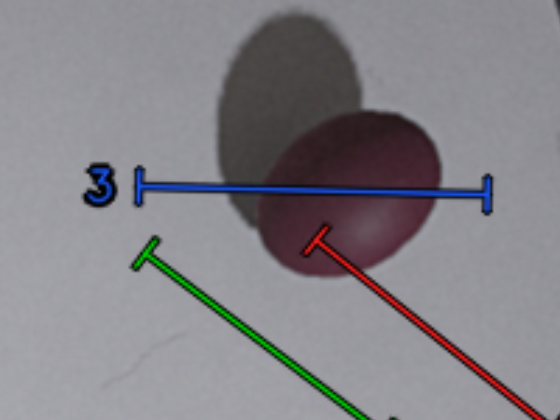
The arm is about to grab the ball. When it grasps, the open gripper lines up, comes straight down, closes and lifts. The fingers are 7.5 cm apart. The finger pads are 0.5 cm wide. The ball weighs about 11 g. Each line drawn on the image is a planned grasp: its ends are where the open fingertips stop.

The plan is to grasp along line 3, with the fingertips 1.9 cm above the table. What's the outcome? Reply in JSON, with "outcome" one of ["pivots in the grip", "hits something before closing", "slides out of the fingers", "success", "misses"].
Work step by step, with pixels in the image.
Open fingertips: (139, 186) and (487, 194)
Way in: clear.
The fingers overlap it by 1.3 cm from their tips.
Width at the pads: 3.1 cm
Once gripped, the pads press on it about 10° from head-on.
Weight: about 11 g
Center of mass: (344, 197), 0.1 cm horizontally from the middle of where it's gripped
The pads can hold that.
Answer: {"outcome": "success"}
